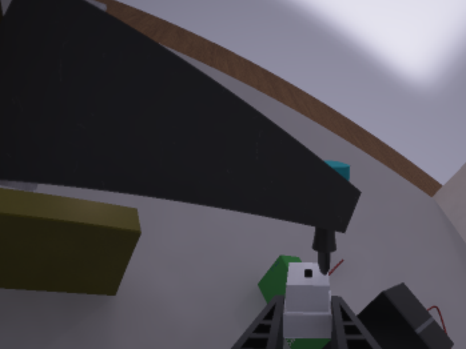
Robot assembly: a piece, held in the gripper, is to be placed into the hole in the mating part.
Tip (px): (323, 273)
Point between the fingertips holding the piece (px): (331, 205)
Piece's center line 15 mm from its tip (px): (324, 238)
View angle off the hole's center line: 65°
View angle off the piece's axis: 65°
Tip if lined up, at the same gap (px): (308, 270)
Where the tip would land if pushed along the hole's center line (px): (323, 276)
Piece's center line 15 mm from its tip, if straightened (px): (324, 238)

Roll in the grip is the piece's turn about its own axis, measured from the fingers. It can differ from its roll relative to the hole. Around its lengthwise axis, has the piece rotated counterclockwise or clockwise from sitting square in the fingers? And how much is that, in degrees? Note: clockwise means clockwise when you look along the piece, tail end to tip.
Can't tell exactly from this view: probably between 20° clockwise and 14° counterclockwise. A closer look or another angle would help.

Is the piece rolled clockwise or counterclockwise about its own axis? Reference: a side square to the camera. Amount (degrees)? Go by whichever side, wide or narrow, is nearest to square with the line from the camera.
Unclear from this view: somewhere between 15° counterclockwise and 49° counterclockwise. A closer look or another angle would help.

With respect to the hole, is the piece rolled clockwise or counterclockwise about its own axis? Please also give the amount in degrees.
Can't tell exactly from this view: somewhere between 17° counterclockwise and 51° counterclockwise. I'd look again from closer, or from another side.

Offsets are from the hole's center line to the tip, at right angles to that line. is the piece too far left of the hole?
no

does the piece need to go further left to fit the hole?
yes
